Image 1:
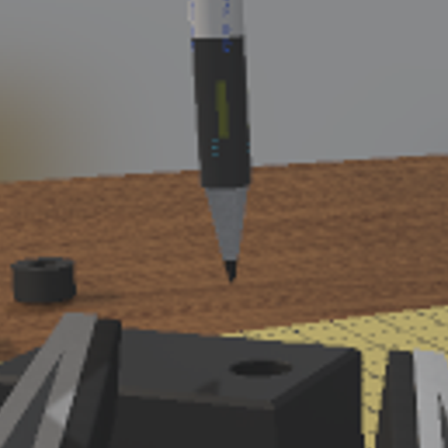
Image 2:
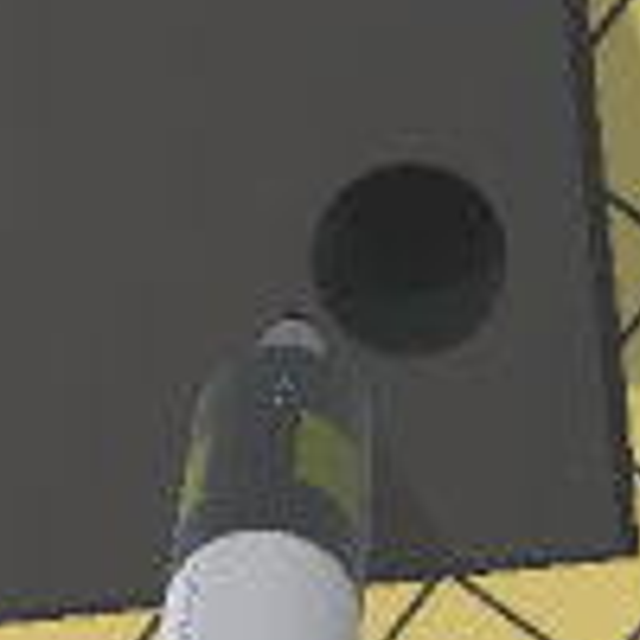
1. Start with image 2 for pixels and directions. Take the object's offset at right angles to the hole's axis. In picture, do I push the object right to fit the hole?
Yes
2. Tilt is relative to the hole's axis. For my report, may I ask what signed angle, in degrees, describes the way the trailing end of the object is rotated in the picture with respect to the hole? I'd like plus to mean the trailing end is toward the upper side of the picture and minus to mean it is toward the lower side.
-3°
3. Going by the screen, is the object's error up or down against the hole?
The error is up on the screen.
